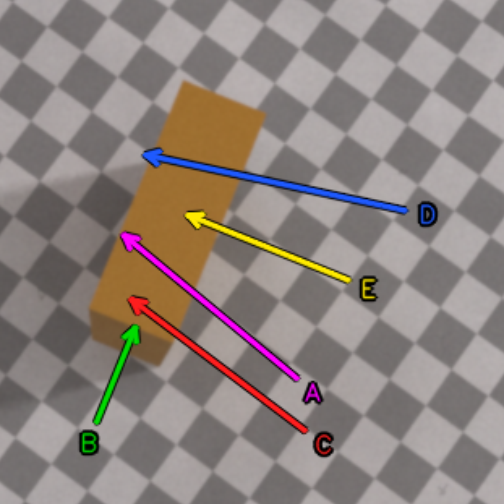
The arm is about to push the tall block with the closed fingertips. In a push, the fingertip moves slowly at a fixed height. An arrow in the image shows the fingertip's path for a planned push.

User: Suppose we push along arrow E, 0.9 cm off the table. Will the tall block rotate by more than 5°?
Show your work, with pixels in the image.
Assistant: The push goes from [348, 280] to [188, 215].
In the image, it goes mostly left.
The center of mass is at [169, 238]. Projected to the push's height, it's at [164, 257].
The push's line passes above the center of mass.
Pushing left, above the center of mass, turns it counterclockwise.
Answer: Yes
